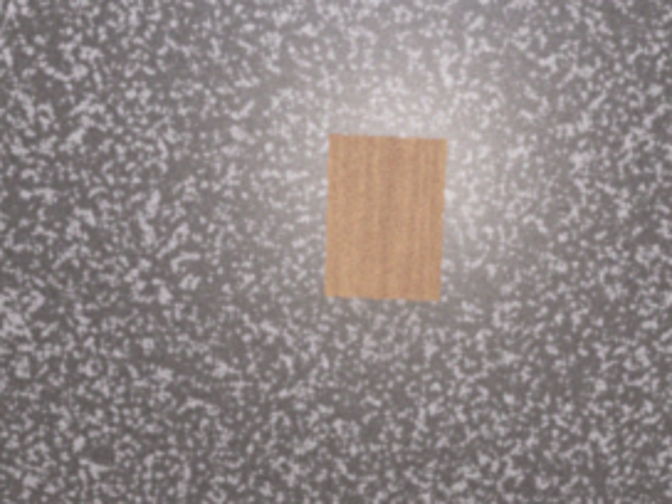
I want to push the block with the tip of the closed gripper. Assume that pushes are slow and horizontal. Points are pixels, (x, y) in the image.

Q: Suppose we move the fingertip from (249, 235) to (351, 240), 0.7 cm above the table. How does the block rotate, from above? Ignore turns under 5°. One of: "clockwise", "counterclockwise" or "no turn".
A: counterclockwise

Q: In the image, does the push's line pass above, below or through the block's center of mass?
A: Below it

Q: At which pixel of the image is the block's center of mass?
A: (386, 216)

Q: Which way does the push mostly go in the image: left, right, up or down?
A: right
